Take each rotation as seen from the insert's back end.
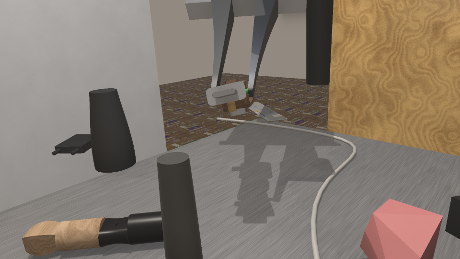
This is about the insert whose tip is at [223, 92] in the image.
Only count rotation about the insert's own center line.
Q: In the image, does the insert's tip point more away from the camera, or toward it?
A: toward
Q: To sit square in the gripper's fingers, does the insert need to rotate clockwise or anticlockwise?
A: anticlockwise
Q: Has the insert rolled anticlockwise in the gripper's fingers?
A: no
